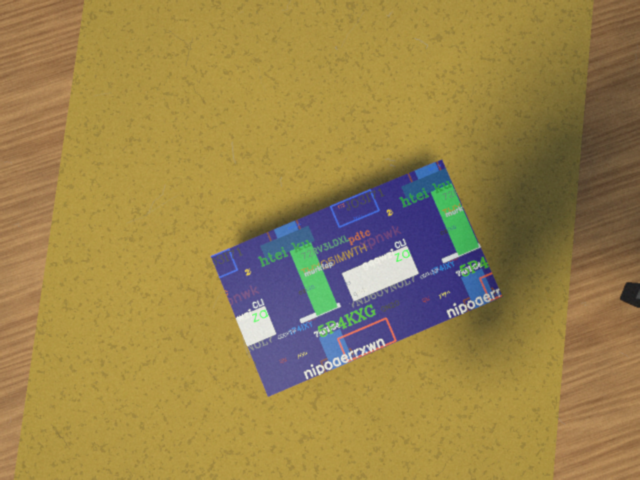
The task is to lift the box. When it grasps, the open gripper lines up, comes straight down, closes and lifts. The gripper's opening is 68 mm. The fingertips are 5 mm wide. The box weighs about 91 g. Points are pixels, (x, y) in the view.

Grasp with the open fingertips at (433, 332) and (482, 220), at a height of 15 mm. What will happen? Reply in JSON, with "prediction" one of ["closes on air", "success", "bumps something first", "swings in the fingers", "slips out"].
{"prediction": "slips out"}
